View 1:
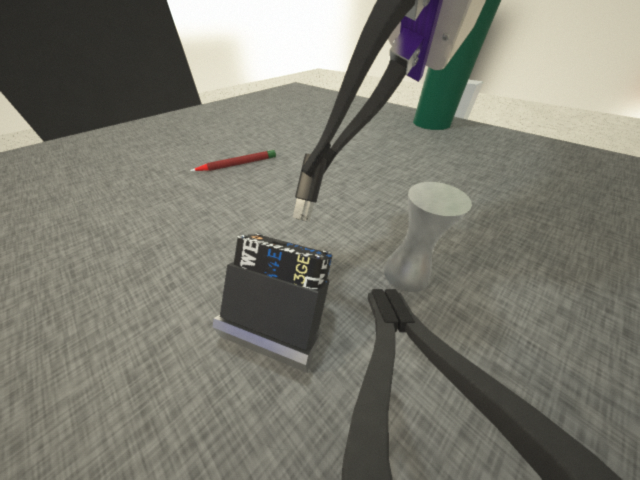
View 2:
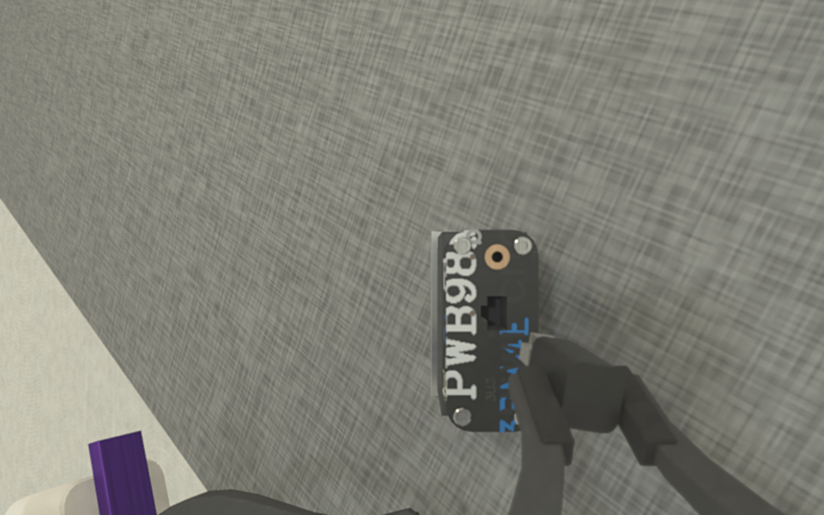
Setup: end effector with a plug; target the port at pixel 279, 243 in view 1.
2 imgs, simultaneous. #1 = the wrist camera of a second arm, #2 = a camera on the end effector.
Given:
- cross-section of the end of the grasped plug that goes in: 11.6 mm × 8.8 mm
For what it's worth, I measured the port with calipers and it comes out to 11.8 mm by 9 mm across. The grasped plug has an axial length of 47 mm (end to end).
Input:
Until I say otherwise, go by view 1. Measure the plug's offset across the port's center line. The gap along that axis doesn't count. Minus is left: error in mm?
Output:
12.8 mm
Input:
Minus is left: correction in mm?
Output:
-12.8 mm
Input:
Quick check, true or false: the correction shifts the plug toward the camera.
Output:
True
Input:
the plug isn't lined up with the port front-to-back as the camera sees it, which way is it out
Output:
back, away from the camera
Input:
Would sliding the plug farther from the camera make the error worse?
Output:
Yes
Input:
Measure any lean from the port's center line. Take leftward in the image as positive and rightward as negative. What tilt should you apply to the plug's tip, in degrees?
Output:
-2°
